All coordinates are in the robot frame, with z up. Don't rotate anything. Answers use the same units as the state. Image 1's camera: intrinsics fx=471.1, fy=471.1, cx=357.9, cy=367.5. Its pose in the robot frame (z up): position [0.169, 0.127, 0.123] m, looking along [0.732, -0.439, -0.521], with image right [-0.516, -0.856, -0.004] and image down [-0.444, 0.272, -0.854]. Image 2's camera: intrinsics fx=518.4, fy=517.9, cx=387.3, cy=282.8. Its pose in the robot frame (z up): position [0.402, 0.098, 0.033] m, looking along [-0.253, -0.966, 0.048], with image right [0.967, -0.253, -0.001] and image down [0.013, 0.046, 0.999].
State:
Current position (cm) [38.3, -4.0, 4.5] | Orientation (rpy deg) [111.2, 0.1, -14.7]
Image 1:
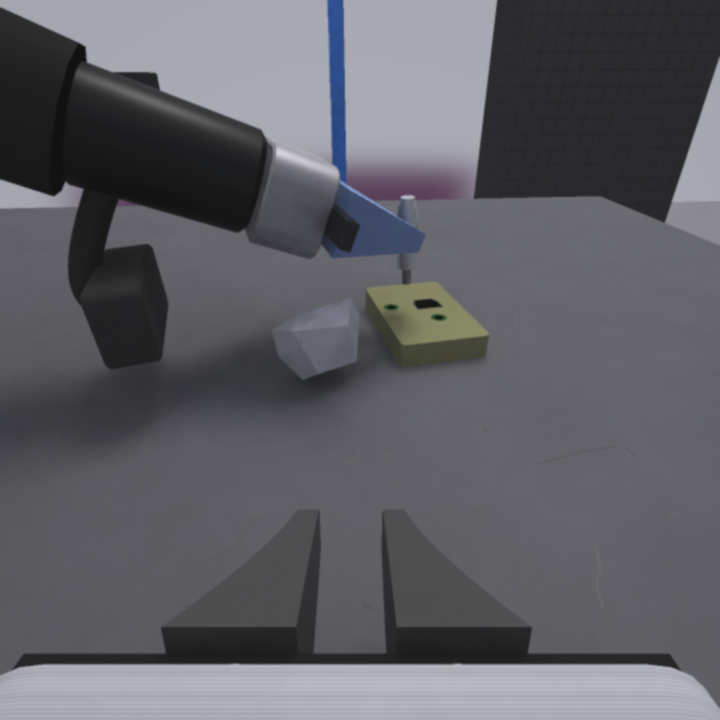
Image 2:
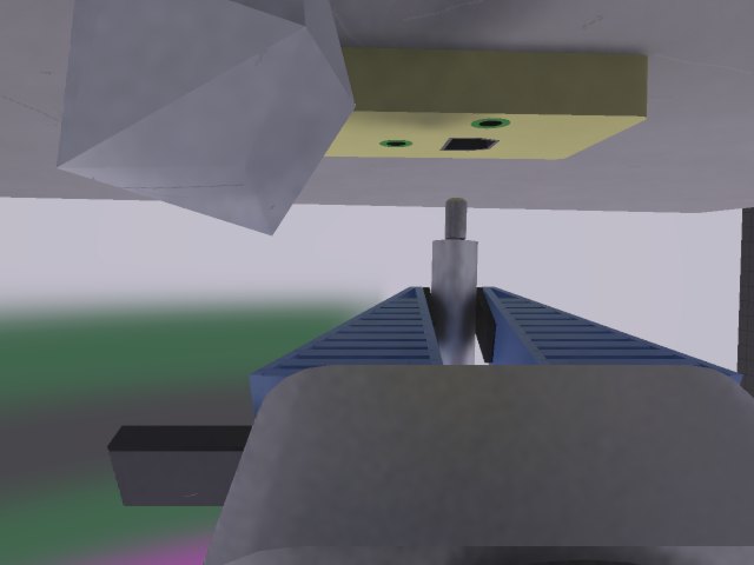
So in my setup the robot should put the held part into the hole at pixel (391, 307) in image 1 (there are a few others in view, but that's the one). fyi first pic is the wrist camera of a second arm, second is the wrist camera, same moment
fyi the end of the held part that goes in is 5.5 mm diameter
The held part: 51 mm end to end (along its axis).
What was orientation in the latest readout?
[111.2, 0.1, -14.7]
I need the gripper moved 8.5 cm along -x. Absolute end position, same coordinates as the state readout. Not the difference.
[29.8, -4.0, 4.5]
